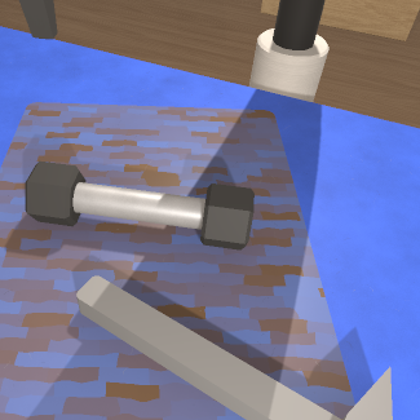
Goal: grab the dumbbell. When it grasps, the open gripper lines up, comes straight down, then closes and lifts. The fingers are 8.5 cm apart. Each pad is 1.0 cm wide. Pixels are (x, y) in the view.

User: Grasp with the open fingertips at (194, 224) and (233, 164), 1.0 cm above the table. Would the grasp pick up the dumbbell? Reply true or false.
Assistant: false
